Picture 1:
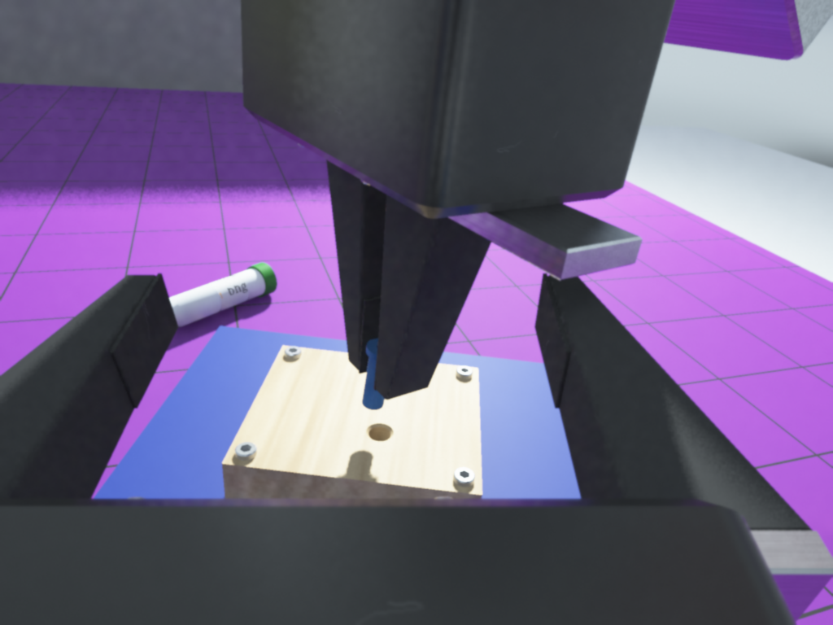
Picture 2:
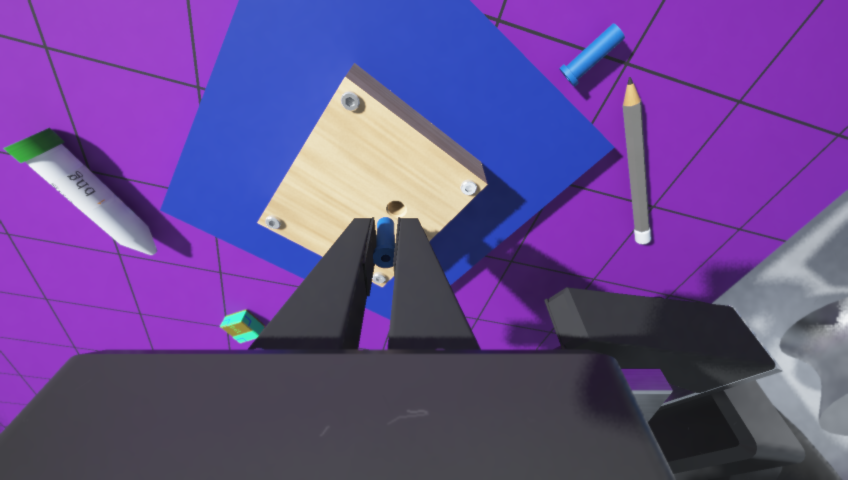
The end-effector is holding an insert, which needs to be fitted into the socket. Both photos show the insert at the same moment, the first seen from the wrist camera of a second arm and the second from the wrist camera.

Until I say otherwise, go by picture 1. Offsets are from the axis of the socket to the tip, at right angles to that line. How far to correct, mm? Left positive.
-3.0 mm
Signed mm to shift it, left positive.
-3.0 mm
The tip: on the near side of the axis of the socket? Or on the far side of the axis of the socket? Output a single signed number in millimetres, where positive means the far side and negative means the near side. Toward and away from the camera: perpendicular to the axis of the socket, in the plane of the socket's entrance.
2.8
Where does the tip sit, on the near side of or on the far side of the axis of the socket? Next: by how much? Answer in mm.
Far side, 2.8 mm
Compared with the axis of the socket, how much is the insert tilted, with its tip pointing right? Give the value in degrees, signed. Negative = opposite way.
-4.6
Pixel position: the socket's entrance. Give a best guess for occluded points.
(379, 432)
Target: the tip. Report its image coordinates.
(372, 402)
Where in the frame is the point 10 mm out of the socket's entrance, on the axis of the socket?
(381, 407)
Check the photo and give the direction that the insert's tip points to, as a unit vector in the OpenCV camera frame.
[-0.17, 0.84, 0.52]
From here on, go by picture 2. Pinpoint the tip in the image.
(385, 224)
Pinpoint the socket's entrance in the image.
(396, 209)
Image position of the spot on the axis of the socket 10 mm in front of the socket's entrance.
(395, 222)
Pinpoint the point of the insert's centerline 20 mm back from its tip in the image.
(385, 254)
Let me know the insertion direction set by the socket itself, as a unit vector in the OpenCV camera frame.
[0.00, -0.63, 0.78]
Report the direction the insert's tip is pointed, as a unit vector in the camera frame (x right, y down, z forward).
[-0.09, -0.59, 0.80]
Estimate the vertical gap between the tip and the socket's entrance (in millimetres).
9.6 mm
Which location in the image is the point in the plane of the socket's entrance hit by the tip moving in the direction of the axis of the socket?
(387, 211)
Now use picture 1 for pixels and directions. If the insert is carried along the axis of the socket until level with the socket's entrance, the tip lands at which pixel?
(371, 426)
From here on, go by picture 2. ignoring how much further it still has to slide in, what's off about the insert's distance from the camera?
it's too far
